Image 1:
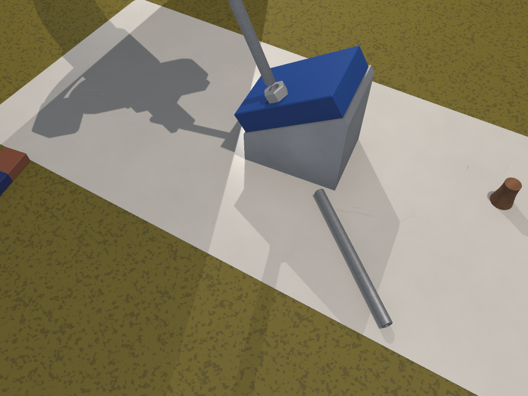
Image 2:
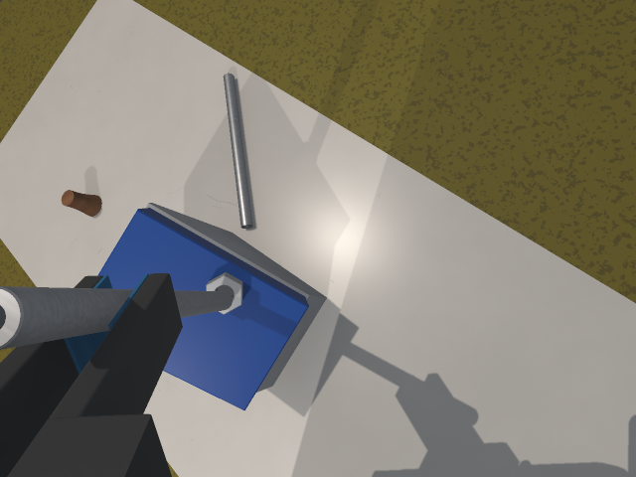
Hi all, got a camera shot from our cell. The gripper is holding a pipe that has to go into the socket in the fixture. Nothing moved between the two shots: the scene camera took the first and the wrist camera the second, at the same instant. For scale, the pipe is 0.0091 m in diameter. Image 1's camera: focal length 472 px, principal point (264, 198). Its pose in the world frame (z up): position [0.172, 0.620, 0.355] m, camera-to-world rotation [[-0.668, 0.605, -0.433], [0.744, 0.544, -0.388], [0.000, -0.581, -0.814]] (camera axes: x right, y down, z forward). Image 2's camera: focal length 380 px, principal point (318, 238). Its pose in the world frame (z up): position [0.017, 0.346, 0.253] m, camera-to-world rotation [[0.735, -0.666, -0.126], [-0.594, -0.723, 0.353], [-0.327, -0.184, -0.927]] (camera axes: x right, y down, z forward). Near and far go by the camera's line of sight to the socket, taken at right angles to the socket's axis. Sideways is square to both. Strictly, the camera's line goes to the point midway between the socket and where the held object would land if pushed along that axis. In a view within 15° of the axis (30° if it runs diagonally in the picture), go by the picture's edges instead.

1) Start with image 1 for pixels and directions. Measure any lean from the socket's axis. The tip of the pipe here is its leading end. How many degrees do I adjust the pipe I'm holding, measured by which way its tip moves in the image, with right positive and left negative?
6°

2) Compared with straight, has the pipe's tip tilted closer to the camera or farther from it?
Farther from the camera.

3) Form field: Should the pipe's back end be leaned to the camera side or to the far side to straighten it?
The back end should be leaned 15° to the far side.

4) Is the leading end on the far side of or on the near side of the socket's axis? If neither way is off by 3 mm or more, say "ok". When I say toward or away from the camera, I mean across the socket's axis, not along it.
ok
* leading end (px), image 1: (270, 82)
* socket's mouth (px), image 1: (273, 87)
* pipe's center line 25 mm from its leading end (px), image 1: (260, 58)
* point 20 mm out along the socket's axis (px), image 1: (261, 68)
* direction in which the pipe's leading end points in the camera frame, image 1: [0.33, 0.55, 0.77]
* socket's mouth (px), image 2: (224, 295)
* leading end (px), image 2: (223, 300)
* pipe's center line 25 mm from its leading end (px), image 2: (208, 302)
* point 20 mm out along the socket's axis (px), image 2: (219, 306)
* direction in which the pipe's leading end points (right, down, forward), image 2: [0.00, 0.14, 0.99]
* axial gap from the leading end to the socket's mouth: 5.3 mm
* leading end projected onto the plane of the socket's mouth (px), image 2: (224, 298)
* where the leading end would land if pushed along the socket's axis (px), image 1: (273, 87)

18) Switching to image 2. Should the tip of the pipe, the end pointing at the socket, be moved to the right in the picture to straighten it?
No

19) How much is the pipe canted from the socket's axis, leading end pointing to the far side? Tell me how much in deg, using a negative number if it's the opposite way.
10

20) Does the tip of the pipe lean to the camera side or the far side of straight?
It leans to the far side, by 10°.
